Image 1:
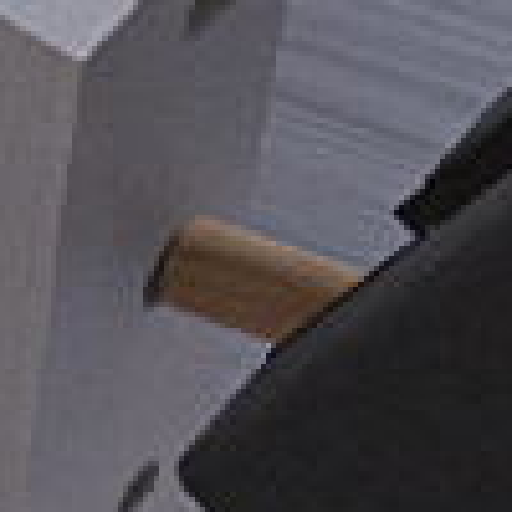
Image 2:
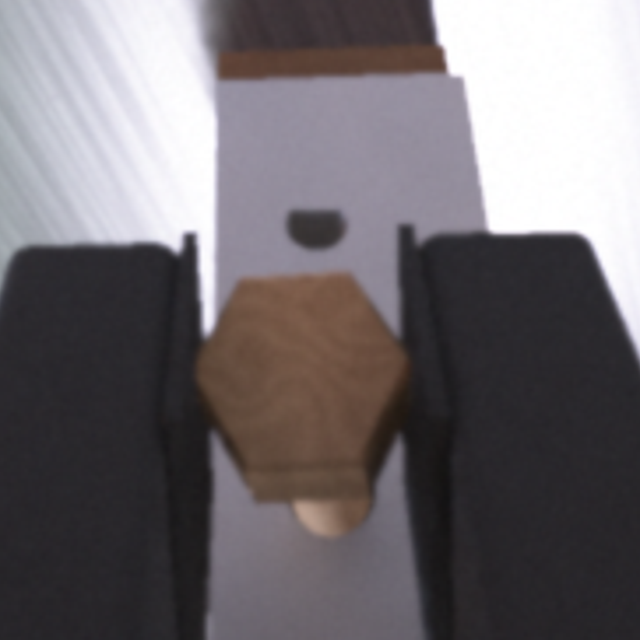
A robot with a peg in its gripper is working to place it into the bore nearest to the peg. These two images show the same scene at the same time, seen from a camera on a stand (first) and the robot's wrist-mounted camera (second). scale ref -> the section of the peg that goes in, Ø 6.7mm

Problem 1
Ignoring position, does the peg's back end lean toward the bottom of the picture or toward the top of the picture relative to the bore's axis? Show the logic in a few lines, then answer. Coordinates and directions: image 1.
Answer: Tip at (185, 261)
10 mm back along its center line: (311, 306)
If it were straight, that would be at (305, 331)
The difference has a component of 24.9 px toward the top of the picture
At about 14.64 px/mm, that's 24.9 / 14.64 = 1.7 mm
Its back end leans asin(1.7 / 10) = 10° that way, so its tip points toward the bottom of the picture
So: up

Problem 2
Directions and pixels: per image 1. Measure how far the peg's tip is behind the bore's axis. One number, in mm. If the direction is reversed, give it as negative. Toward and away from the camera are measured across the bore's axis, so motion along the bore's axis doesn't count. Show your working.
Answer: Image 1: tip at (185, 261), bore at (174, 262)
Image 2: tip at (331, 494), bore at (331, 490)
Let g be the gap along the axis, d the offset away from image 1's camera, and s the offset downward in image 1
s ≈ -0.5 mm
In image 1 it looks 0.6 mm out along the axis: 0.96 g + 0.28 d = 0.6
In image 2 it looks 0.0 mm across the axis (right is positive): -0.62 d + 0.79 s = 0.0
Solving: g = 0.8 mm, d = -0.6 mm
So: -0.6

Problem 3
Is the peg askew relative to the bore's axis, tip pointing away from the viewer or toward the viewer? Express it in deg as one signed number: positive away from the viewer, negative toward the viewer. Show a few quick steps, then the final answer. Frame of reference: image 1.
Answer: If it were straight, the peg would be seen about 74° from end-on
It's seen about 67° from end-on
Its back end leans 74 - 67 = 7° toward the viewer, so its tip points away from the viewer
So: 7

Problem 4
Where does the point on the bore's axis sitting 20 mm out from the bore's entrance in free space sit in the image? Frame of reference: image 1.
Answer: (415, 403)

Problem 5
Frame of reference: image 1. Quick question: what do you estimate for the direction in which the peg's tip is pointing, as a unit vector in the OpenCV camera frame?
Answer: [-0.82, -0.35, 0.45]

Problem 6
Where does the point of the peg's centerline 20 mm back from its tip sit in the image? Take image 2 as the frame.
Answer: (311, 418)

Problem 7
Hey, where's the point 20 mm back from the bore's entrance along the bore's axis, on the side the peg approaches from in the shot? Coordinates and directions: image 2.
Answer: (328, 365)

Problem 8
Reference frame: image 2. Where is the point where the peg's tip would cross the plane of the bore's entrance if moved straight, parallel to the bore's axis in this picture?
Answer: (331, 499)

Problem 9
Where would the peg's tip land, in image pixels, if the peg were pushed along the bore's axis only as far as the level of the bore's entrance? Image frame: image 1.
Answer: (175, 256)

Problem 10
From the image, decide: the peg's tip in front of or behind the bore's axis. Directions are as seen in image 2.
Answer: in front

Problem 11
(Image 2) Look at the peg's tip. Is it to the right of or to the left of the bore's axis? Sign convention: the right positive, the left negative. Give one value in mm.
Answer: 0.0
